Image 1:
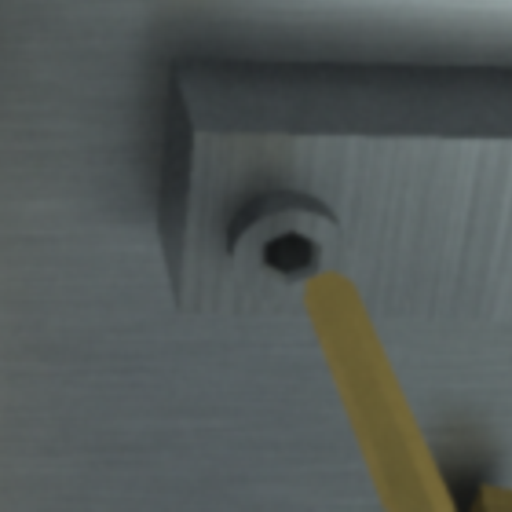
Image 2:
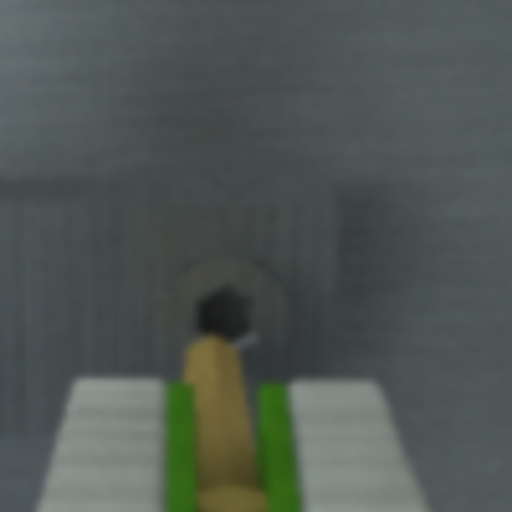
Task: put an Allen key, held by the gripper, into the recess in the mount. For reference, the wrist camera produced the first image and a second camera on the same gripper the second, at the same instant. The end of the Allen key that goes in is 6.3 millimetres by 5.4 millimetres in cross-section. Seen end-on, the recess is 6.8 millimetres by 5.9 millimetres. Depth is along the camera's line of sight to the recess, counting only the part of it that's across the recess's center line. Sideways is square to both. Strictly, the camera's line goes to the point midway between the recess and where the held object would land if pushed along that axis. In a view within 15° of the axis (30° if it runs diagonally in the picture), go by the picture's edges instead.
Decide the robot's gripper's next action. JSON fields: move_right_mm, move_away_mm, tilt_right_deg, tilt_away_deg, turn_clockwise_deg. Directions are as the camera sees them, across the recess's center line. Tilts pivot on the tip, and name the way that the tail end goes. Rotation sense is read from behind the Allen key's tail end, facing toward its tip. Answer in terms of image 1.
{"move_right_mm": -2.7, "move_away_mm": 1.7, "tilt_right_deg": 0, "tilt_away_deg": -1, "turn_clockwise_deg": 0}
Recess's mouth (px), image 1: (290, 258)
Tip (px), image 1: (327, 288)
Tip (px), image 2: (211, 361)
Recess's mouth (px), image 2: (226, 320)
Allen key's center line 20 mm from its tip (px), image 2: (218, 427)
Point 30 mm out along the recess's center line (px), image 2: (240, 416)
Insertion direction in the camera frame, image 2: [0.01, -0.35, 0.94]
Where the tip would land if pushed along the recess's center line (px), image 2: (209, 342)
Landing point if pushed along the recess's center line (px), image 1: (307, 241)
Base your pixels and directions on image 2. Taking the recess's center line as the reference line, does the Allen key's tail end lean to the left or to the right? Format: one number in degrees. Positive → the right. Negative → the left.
+0.1
